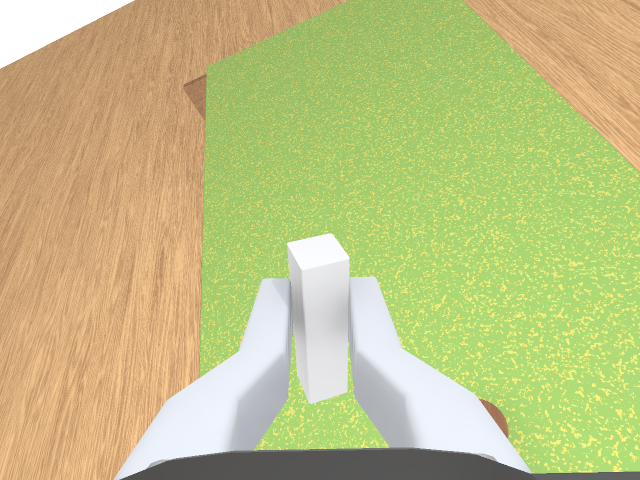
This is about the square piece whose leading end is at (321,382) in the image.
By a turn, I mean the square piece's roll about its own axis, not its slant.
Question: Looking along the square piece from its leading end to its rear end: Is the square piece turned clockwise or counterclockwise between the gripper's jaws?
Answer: Clockwise
